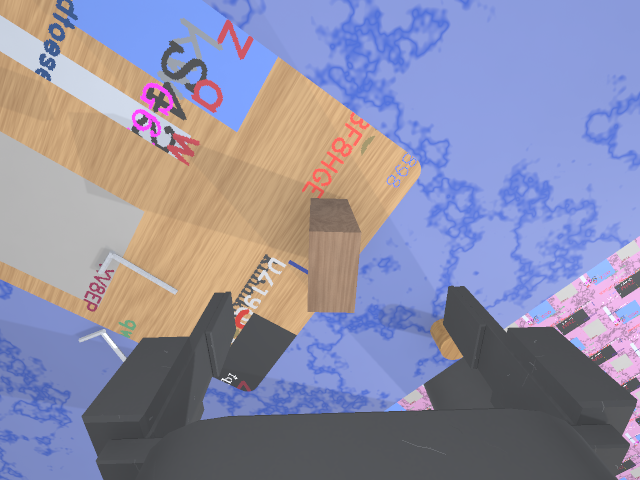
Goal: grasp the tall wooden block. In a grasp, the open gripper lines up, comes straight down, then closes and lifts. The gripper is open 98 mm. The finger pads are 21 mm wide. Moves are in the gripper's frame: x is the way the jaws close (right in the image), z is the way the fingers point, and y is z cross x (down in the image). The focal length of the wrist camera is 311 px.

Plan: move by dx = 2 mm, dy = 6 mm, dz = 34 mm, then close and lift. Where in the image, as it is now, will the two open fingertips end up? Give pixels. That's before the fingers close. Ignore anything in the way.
(253, 284) and (424, 280)

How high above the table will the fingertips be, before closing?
79 mm

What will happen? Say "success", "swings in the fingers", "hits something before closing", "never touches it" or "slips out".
never touches it
